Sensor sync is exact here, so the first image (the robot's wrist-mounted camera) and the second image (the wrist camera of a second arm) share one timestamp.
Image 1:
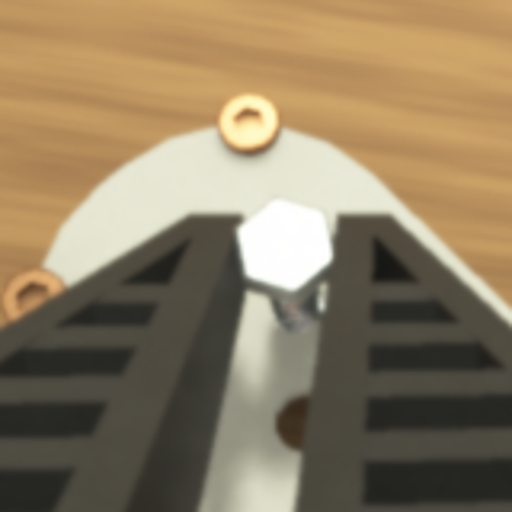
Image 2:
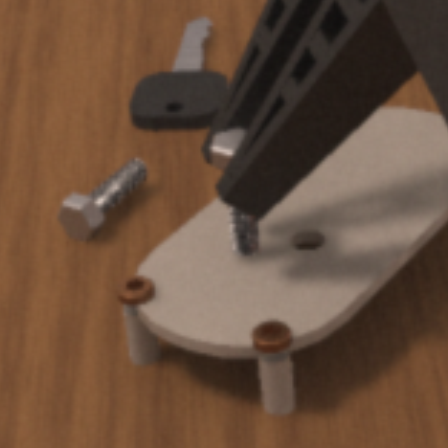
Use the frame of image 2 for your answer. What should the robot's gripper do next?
Move the held piece 10.4 mm right and 2.8 mm away from the camera. Then push it straight in.
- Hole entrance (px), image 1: (306, 420)
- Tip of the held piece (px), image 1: (297, 309)
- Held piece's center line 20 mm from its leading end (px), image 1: (285, 247)
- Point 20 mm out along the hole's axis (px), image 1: (292, 371)
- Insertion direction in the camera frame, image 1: [-0.10, 0.36, 0.93]
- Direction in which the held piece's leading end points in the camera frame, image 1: [-0.12, 0.34, 0.93]
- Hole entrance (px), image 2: (307, 240)
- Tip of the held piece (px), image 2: (246, 249)
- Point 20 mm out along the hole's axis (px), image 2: (297, 136)
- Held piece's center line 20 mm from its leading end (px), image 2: (235, 143)
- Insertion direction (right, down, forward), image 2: [0.12, 0.93, 0.35]
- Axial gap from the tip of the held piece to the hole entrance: 1.2 mm
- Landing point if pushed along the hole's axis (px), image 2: (247, 255)
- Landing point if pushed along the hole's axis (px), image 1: (298, 312)
